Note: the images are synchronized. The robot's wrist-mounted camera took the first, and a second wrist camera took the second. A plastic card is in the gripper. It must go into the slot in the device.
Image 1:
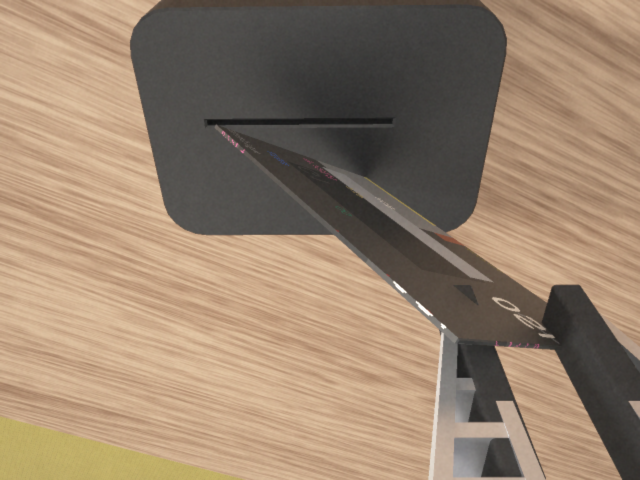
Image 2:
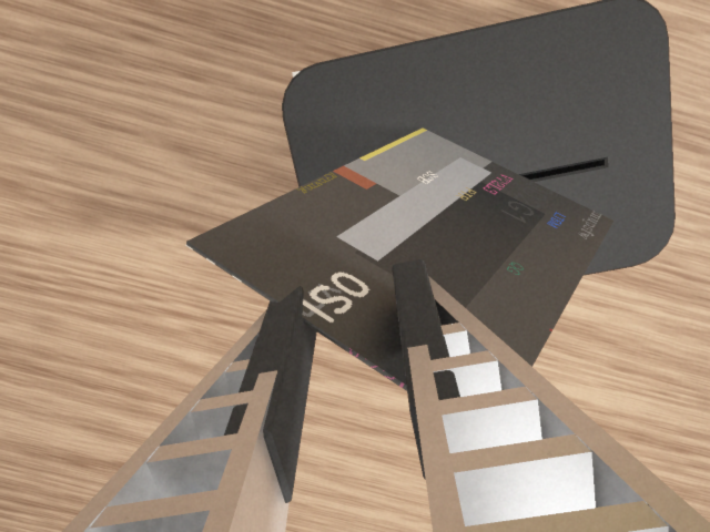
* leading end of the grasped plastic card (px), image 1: (299, 155)
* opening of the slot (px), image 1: (299, 123)
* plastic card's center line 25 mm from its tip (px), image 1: (347, 192)
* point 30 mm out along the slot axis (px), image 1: (294, 173)
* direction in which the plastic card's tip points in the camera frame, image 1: [-0.51, -0.48, 0.71]
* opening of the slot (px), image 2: (505, 182)
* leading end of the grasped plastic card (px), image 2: (512, 173)
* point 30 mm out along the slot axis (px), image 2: (534, 205)
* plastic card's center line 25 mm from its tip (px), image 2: (476, 202)
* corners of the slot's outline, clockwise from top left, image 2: (409, 198), (602, 160), (603, 166), (410, 203)
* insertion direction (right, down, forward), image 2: [0.03, -0.31, 0.95]
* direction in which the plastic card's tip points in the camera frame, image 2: [0.52, -0.39, 0.76]
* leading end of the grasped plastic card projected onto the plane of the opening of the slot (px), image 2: (502, 166)
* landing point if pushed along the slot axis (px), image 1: (300, 137)

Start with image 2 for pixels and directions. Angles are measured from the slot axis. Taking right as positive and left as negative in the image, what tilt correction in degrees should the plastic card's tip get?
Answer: -30°

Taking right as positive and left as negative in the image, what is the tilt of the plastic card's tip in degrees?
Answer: 30°

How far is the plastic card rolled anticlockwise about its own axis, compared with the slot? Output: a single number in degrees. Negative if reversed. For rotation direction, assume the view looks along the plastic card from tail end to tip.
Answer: -31

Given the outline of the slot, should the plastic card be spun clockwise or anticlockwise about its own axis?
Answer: anticlockwise

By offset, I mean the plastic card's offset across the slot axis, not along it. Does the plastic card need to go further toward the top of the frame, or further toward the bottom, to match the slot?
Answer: Further toward the bottom

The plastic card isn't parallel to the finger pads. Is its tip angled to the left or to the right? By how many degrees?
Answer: 31 degrees right

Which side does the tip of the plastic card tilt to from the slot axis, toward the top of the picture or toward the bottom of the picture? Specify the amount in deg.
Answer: 8 degrees up

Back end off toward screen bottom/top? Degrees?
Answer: Toward screen bottom, 8°

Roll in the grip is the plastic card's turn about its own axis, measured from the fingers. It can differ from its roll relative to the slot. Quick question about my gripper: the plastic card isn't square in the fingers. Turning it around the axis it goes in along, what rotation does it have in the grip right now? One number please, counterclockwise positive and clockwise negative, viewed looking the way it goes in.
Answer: -31°

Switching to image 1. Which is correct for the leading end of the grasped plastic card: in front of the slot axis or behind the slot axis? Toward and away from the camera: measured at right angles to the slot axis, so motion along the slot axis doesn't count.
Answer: behind

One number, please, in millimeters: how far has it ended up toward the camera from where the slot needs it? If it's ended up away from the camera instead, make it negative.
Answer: -4.5 mm
